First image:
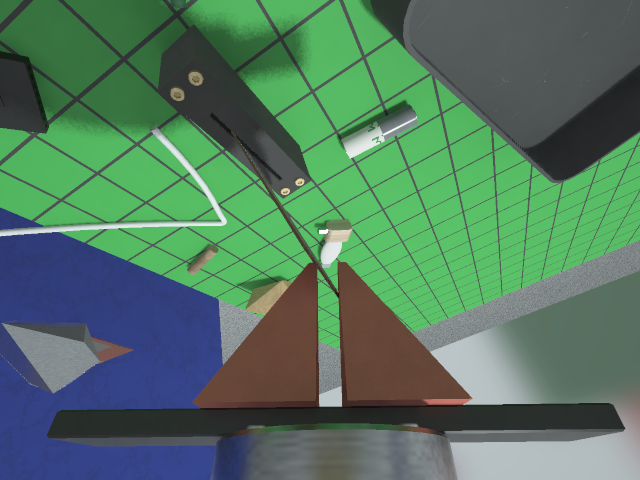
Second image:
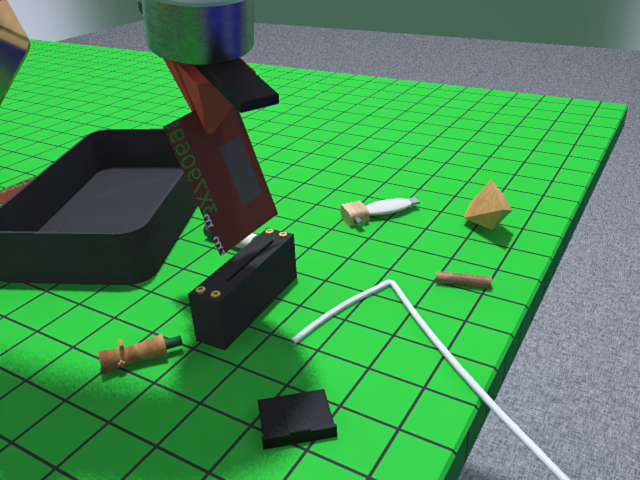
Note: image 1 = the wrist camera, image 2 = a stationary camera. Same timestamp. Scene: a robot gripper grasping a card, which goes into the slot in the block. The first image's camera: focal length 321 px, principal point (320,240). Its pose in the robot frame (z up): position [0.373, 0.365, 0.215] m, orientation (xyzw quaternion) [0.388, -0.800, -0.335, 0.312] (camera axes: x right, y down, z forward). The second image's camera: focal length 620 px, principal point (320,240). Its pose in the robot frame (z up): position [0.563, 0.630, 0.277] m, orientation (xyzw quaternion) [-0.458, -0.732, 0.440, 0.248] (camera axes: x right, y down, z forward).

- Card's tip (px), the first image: (260,174)
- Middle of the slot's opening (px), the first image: (250,151)
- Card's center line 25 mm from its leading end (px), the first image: (276,199)
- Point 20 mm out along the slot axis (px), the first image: (254,176)
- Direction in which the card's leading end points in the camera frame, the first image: [-0.42, -0.59, 0.69]
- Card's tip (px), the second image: (250,234)
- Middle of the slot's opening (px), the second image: (251,259)
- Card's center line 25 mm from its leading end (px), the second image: (236,199)
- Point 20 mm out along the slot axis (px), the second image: (248,232)
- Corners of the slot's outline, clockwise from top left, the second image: (226,280), (271,240), (273,241), (228,280)
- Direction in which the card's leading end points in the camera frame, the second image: [0.31, 0.86, 0.42]
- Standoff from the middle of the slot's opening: 16.6 mm
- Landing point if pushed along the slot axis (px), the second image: (252,256)
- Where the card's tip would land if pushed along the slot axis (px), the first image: (256,154)
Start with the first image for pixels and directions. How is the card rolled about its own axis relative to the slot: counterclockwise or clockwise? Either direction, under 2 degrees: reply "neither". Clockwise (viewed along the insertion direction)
Clockwise
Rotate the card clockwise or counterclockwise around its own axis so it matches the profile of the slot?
Counterclockwise
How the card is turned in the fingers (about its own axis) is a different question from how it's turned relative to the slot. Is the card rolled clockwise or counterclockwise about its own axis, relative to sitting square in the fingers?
Counterclockwise
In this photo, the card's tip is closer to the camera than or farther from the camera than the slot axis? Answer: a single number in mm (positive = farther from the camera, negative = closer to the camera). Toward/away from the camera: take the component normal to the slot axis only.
2.7
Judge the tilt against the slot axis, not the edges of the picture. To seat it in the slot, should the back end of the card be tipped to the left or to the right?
left
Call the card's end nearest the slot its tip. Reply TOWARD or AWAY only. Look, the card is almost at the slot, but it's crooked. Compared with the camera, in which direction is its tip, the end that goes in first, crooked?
AWAY
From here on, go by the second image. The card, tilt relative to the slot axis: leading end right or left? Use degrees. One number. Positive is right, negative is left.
15
